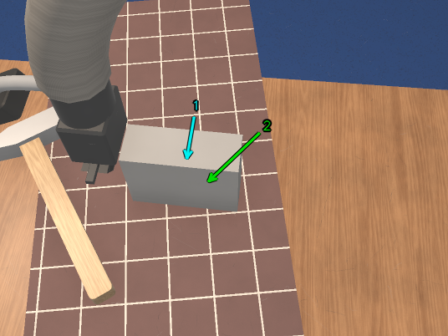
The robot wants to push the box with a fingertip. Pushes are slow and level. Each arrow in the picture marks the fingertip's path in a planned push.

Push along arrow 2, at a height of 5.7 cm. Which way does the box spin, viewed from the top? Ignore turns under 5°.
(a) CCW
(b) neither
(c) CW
c
